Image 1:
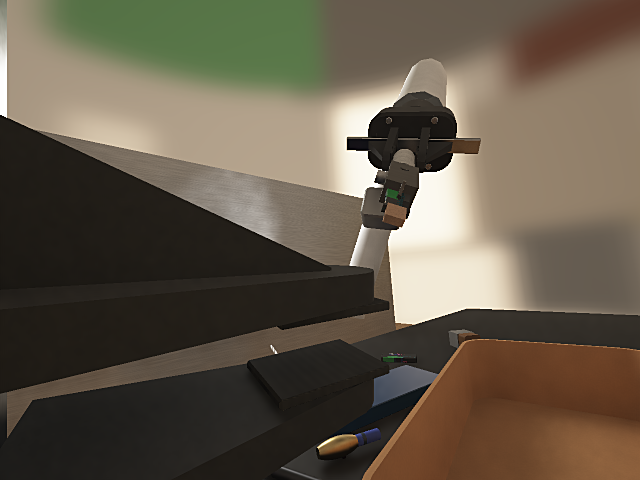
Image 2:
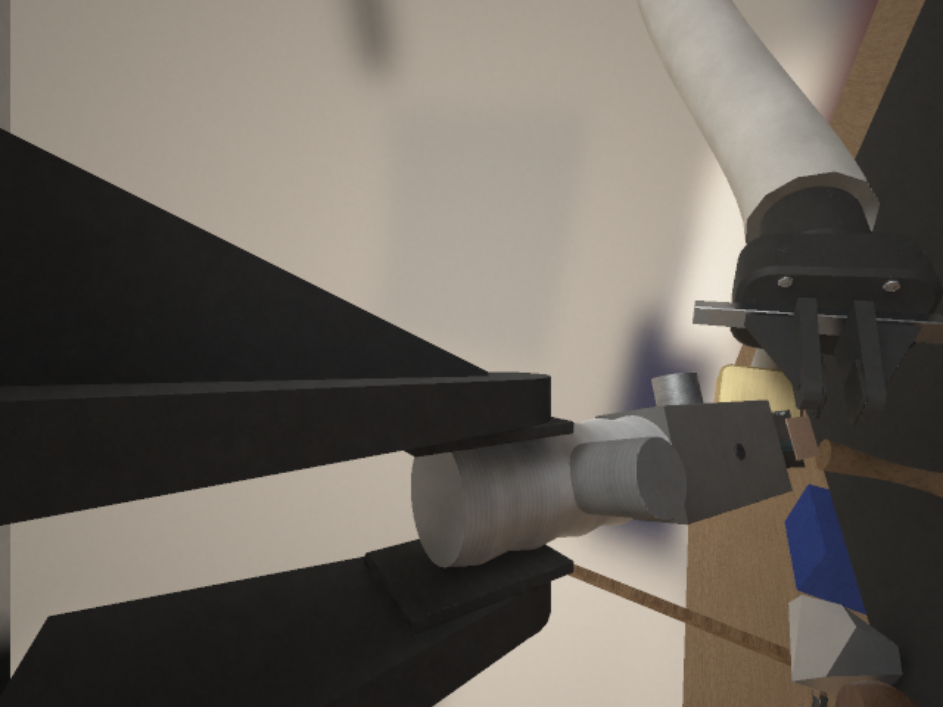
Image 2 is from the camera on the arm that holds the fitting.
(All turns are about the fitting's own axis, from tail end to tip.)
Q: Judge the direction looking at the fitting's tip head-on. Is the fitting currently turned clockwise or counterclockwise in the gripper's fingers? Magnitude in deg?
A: Clockwise, 14.8°
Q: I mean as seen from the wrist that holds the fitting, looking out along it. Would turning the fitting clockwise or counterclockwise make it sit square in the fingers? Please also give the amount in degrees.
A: Clockwise, 14.8°
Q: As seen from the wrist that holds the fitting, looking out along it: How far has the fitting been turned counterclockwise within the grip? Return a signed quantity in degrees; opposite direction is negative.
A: 14.8
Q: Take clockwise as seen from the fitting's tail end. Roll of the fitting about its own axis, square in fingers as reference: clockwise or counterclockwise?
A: Counterclockwise
